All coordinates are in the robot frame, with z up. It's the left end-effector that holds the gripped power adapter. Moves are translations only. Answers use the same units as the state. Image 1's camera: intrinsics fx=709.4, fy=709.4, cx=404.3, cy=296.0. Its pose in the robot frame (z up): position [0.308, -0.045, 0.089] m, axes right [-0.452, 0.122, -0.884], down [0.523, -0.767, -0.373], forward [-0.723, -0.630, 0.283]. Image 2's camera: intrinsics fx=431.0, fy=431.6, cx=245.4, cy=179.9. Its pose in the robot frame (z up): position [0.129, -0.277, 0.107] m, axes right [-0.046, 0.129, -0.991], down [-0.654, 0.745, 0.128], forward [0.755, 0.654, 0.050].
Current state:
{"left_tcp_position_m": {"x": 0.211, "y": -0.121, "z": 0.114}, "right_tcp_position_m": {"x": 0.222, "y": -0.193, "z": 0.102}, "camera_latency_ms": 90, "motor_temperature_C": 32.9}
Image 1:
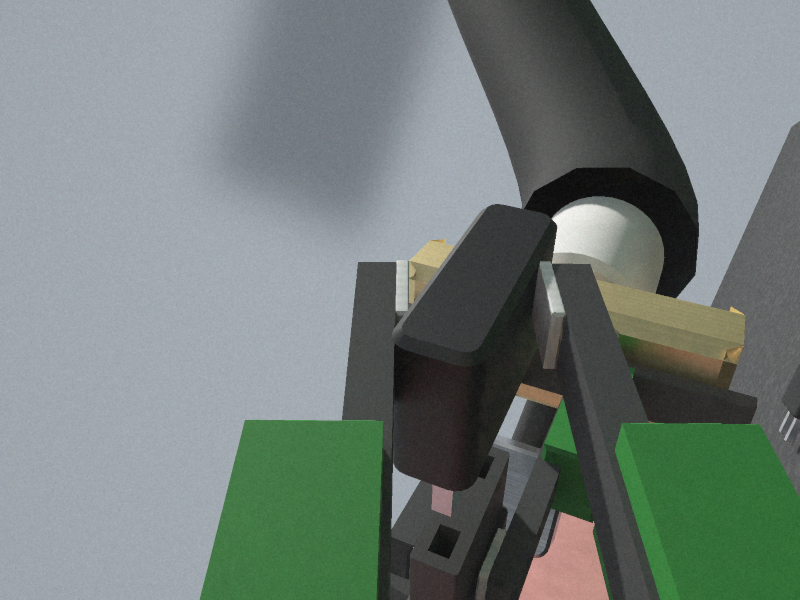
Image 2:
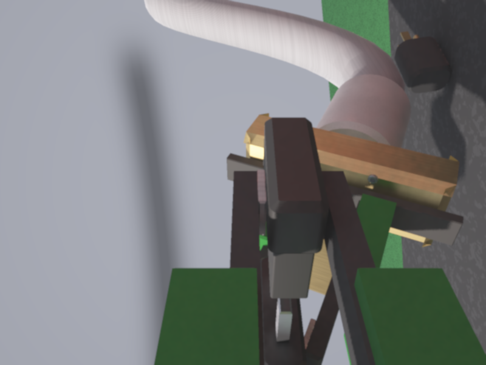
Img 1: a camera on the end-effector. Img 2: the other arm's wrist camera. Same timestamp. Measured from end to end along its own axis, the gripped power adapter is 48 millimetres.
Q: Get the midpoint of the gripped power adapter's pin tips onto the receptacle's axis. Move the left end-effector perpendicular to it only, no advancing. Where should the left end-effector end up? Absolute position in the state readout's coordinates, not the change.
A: {"x": 0.211, "y": -0.121, "z": 0.114}
